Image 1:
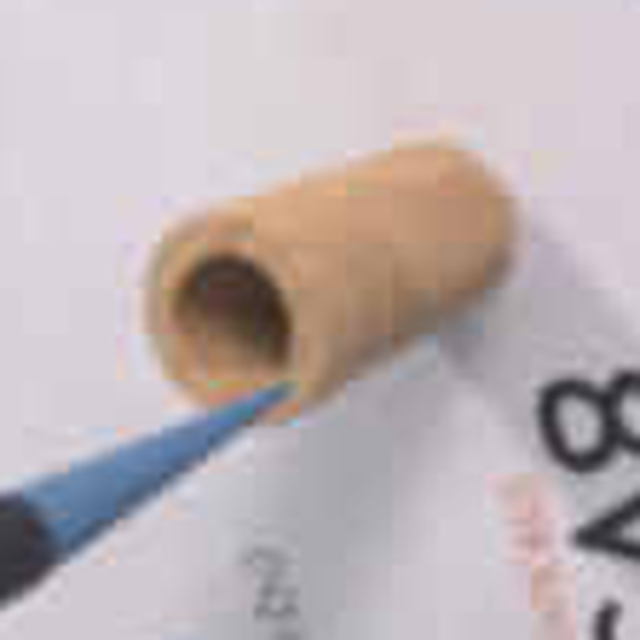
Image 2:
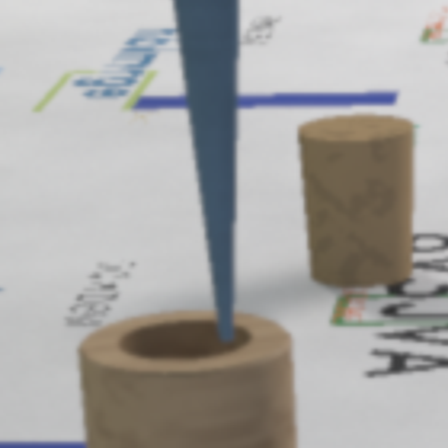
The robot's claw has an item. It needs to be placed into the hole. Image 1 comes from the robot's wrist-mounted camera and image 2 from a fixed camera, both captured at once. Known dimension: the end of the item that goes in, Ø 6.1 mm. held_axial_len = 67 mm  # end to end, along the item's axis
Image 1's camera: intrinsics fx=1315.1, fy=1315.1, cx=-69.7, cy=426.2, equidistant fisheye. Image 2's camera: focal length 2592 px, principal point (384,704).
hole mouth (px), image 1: (231,322)
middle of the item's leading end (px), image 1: (287,388)
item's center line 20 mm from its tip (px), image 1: (137,472)
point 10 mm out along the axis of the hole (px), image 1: (161,354)
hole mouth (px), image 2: (184,339)
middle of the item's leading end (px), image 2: (226,338)
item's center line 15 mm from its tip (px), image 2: (216,166)
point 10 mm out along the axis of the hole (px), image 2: (177,229)
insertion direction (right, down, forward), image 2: [0.03, 0.90, 0.43]
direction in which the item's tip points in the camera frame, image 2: [0.03, 0.90, 0.43]
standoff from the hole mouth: 2.0 mm
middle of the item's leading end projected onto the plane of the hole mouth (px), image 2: (228,360)
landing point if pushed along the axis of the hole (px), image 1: (299,381)

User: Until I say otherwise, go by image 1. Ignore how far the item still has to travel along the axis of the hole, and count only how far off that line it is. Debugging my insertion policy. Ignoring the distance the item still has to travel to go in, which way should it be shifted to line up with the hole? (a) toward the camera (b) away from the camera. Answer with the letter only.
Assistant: b

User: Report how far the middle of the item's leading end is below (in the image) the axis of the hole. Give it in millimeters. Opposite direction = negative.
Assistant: 6.9

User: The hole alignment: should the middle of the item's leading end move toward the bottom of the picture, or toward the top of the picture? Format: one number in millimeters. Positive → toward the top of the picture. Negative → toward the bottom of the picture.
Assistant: 6.9

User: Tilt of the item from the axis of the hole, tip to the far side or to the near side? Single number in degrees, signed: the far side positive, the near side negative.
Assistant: 0.0
